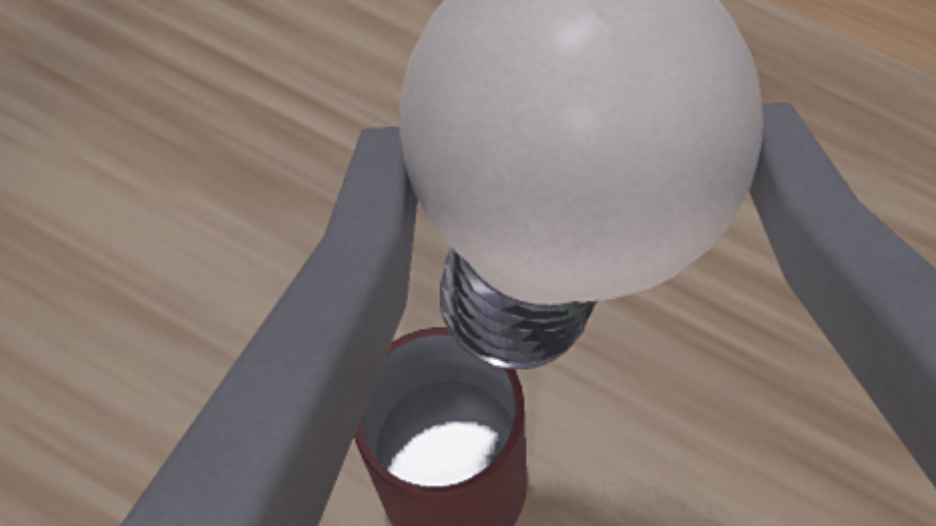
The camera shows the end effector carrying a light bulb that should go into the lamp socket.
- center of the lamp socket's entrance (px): [437, 408]
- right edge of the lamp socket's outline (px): [514, 396]
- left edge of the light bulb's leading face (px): [443, 306]
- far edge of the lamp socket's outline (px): [429, 335]
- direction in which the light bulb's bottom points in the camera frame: [-0.21, 0.55, 0.81]
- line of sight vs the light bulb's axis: 28°
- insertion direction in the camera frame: [-0.03, 0.49, 0.87]
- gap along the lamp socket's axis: 19.8 mm
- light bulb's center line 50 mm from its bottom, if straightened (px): [506, 165]
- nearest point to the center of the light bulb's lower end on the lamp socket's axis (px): [429, 371]
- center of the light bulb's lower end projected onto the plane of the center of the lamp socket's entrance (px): [515, 342]
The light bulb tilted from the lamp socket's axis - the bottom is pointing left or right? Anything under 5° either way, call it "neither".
left
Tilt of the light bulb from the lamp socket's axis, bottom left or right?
left
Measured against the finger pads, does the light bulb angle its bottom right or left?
left
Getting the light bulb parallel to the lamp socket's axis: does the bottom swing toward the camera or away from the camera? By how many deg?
away, 3°
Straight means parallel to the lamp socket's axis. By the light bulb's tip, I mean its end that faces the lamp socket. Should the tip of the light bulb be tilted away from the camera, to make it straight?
Yes
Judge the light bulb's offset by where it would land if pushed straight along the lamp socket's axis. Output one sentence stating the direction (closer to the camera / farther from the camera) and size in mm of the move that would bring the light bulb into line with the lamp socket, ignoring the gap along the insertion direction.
Move it 10.0 mm closer to the camera.
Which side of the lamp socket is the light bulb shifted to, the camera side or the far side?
The far side, 10.0 mm.
